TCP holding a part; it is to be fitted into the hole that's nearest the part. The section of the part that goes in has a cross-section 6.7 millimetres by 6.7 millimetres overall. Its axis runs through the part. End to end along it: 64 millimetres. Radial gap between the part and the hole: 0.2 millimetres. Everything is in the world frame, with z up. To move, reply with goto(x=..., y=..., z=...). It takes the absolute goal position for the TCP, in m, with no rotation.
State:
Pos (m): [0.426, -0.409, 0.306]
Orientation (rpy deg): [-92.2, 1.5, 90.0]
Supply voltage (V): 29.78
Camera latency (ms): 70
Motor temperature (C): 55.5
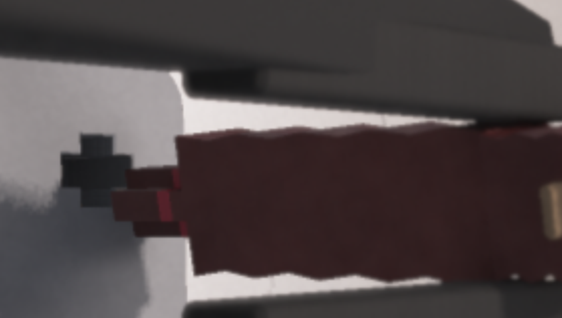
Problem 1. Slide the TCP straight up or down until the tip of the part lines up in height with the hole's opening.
goto(x=0.426, y=-0.409, z=0.304)
